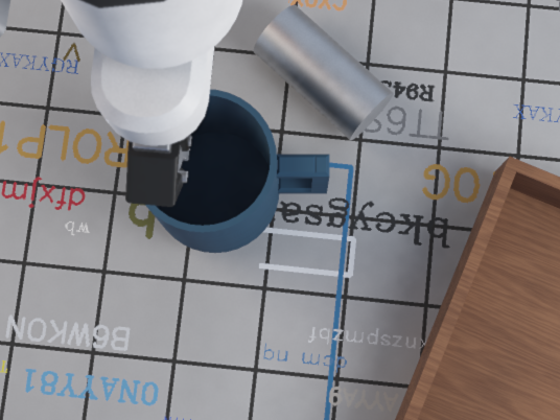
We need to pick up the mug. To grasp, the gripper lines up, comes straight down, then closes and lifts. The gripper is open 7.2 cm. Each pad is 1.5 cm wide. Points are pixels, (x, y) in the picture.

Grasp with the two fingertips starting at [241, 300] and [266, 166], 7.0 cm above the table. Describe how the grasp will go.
A finger hits the mug on the way in.
